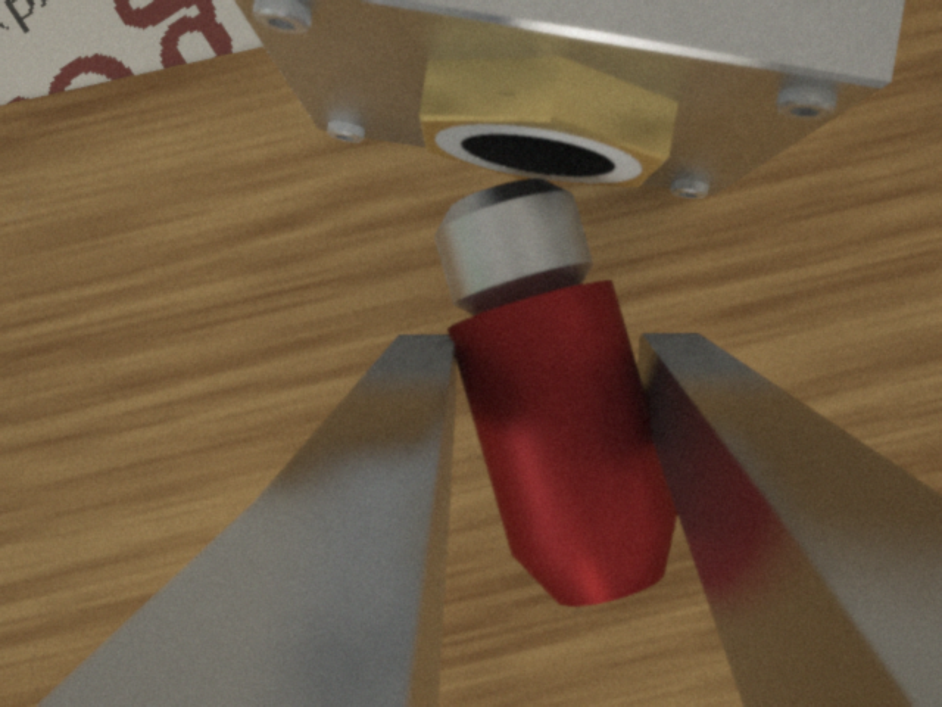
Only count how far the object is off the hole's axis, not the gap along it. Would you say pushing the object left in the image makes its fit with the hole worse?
Yes
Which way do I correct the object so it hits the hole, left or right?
right
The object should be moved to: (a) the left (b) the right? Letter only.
b
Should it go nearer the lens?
Yes
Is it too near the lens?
No
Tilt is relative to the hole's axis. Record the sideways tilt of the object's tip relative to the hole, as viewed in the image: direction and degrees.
Left, 25°
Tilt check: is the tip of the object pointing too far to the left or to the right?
left
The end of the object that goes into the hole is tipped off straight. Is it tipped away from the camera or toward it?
away
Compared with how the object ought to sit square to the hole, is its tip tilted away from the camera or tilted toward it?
Away from the camera
